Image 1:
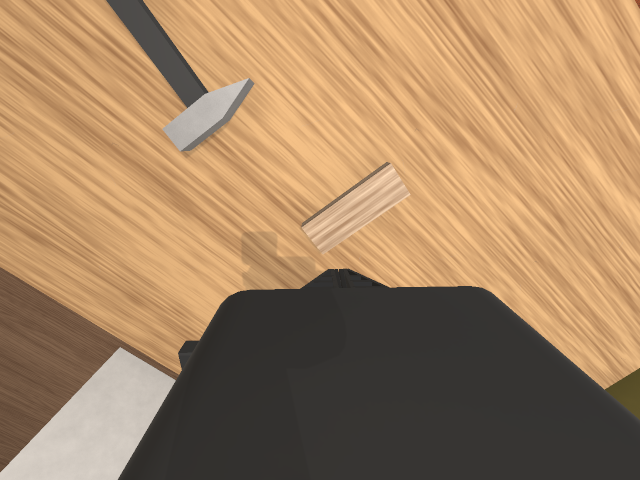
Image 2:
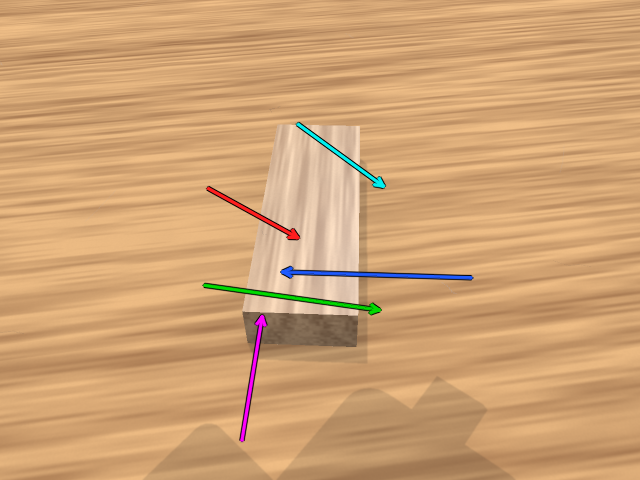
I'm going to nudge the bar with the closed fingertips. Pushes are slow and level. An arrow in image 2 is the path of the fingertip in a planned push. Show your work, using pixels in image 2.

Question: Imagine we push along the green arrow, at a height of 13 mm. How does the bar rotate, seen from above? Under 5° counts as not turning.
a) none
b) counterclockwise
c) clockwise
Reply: Center of mass: [311, 219]
Path: [204, 285] to [379, 310]
Looking along the push, its line passes 49 mm right of the center of mass.
Pushing on the right turns it counterclockwise.
Answer: b
